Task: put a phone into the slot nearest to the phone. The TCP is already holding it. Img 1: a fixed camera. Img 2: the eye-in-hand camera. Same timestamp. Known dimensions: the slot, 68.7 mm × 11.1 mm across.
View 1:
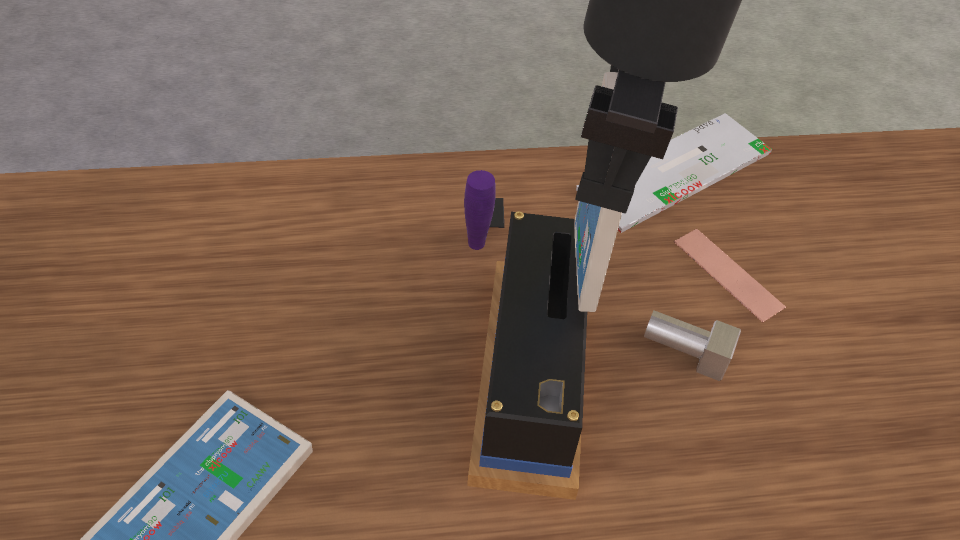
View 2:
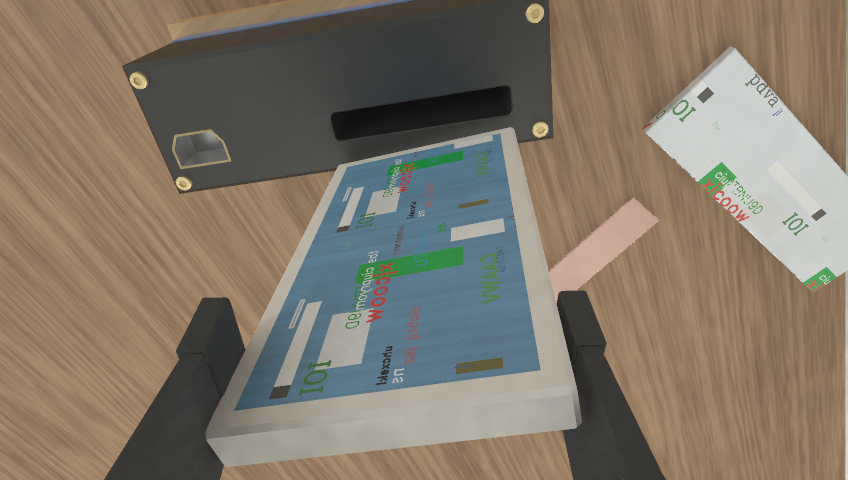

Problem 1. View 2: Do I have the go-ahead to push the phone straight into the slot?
No. Tilt the phone's tail end 3.5 deg right, pivoting on its leading end. Twist it 5.3 deg clockwise, as seen from its tail end. Move the phone 2 mm left and 14 mm closer to the camera. Then push it straight in.
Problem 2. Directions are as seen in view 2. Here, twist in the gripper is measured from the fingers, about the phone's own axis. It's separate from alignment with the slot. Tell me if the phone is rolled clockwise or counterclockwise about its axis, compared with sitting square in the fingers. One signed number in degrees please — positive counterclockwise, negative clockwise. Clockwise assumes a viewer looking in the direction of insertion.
13.4
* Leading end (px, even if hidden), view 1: [584, 266]
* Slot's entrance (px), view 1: [559, 273]
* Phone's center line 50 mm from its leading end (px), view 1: [596, 212]
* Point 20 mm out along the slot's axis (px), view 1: [563, 252]
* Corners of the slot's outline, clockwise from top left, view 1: [554, 231], [571, 233], [565, 319], [547, 316]
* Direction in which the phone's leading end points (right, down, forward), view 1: [-0.04, 0.60, 0.80]
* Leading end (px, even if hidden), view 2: [425, 158]
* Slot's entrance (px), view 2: [420, 114]
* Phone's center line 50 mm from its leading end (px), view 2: [415, 224]
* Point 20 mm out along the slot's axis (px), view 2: [420, 132]
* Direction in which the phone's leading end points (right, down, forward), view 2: [0.06, -0.53, 0.85]
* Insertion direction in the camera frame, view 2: [0.00, -0.52, 0.85]
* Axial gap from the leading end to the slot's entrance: 10 mm
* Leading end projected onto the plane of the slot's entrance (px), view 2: [425, 148]
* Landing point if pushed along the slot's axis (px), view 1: [582, 276]
